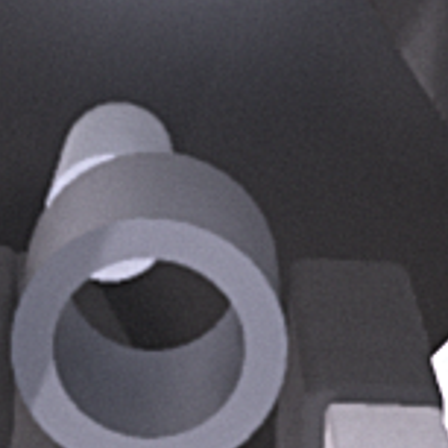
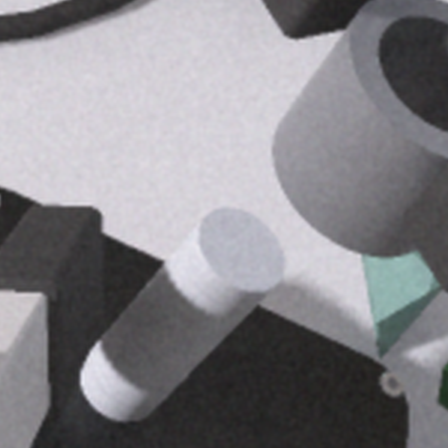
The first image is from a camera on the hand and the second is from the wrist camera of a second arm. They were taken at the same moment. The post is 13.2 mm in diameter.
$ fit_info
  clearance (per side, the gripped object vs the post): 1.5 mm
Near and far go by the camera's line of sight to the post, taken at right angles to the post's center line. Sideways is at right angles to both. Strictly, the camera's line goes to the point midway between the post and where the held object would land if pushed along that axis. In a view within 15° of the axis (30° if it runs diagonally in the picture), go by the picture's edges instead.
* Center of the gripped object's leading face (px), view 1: (152, 270)
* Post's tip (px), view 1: (109, 218)
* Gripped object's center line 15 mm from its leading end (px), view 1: (150, 327)
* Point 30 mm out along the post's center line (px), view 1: (99, 282)
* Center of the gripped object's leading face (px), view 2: (358, 175)
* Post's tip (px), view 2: (242, 248)
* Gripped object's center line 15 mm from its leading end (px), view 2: (420, 103)
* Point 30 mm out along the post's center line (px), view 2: (364, 115)
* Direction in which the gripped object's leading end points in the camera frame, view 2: [-0.44, 0.53, 0.73]
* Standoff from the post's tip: 24 mm
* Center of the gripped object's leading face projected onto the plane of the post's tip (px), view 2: (260, 278)
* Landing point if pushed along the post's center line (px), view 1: (154, 219)

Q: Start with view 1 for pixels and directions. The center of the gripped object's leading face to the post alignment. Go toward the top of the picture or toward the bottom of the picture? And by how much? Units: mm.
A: 0 mm

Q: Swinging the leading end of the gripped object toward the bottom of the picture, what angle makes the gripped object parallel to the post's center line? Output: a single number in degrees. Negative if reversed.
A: 7

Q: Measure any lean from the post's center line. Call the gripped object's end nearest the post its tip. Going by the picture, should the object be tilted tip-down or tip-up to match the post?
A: tip-down

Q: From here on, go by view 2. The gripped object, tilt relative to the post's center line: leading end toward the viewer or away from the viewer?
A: Away

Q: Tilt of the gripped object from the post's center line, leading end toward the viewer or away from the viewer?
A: Away
